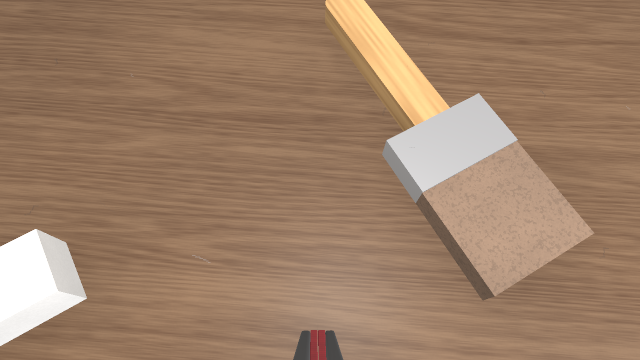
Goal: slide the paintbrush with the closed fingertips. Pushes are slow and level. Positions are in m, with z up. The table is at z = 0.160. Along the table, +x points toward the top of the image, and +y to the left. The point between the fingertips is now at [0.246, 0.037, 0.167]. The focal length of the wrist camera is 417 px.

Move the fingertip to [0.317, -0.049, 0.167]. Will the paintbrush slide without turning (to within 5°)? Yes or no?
No
